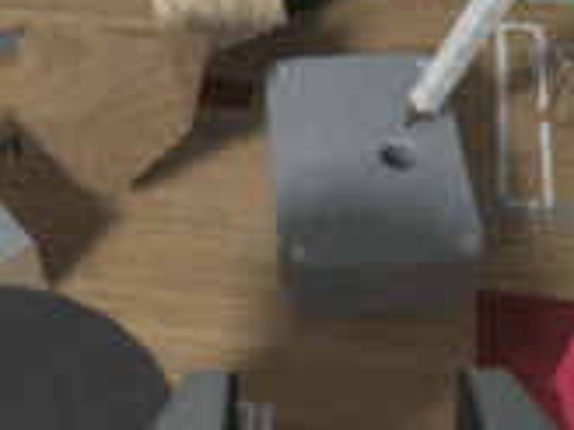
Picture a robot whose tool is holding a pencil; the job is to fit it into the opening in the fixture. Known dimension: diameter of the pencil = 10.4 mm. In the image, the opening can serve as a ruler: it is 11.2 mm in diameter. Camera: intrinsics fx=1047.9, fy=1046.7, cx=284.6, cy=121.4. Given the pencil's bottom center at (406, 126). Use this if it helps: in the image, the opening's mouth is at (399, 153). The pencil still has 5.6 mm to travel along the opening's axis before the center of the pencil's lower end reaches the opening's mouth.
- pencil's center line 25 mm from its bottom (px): (435, 84)
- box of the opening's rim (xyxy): [382, 140, 417, 166]
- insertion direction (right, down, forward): [0.01, 0.69, 0.72]
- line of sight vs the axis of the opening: 42°
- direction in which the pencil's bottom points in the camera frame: [-0.24, 0.51, 0.82]
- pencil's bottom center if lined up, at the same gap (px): (401, 141)
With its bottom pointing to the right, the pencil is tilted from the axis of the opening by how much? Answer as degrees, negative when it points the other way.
-16
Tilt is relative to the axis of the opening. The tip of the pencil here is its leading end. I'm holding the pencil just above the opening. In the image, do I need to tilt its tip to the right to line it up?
Yes
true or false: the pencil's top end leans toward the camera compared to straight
true
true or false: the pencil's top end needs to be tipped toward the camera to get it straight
false
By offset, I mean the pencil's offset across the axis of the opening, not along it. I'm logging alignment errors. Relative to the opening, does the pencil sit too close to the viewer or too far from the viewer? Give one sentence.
It sits too far from the viewer.
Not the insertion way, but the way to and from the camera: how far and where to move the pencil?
6.7 mm closer to the camera
